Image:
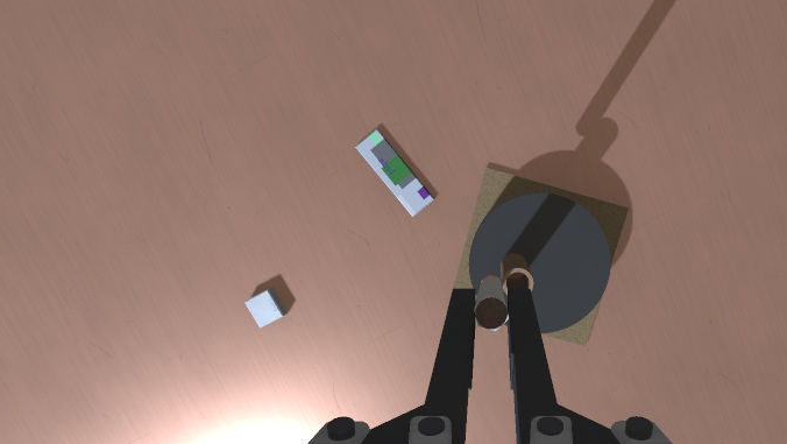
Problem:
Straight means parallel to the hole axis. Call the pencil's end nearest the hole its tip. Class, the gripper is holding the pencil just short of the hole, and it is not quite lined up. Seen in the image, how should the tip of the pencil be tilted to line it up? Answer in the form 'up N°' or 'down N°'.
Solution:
up 7°
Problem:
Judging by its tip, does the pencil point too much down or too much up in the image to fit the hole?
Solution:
down
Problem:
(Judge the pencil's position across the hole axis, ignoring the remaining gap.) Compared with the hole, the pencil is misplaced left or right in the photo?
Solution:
Left
